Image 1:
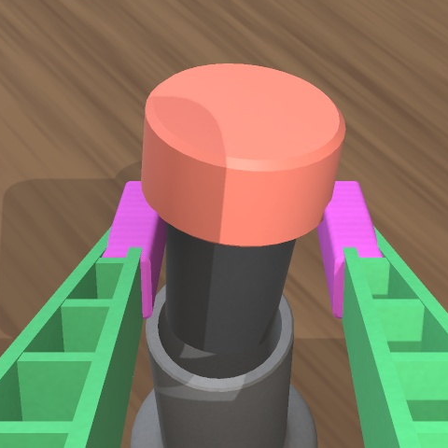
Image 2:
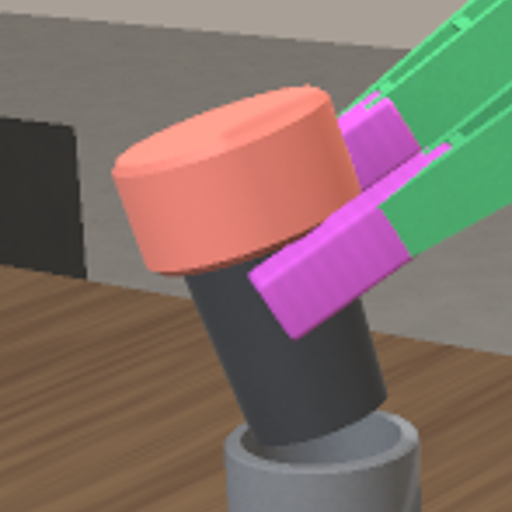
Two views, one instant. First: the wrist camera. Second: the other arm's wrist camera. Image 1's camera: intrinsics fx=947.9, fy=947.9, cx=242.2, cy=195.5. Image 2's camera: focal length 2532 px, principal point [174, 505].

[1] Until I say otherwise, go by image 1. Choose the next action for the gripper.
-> Tilt the grasped plug's tail end 7° to the left and 15° nearer to the camera, pivoting on its tip. Then push it straight in.
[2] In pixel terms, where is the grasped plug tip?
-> [220, 314]
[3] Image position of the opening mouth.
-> [219, 323]
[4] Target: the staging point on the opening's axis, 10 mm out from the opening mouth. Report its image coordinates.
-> [218, 288]
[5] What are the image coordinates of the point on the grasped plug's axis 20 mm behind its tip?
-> [233, 213]
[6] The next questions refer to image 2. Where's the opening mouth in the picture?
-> [321, 436]
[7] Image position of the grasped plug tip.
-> [320, 416]
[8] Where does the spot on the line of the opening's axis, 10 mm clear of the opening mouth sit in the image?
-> [317, 358]
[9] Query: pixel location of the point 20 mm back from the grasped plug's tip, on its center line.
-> [266, 265]
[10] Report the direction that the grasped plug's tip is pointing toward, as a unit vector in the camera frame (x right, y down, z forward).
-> [0.34, 0.90, 0.28]
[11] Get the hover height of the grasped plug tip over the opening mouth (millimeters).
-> 2.6
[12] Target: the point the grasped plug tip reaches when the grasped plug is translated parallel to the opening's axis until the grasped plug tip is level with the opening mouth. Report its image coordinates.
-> [321, 436]
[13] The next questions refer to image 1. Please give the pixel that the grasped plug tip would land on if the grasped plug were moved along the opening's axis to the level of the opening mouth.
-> [220, 323]
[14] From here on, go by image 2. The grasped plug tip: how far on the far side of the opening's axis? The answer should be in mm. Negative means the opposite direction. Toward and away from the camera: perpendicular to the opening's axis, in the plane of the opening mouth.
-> 0.1
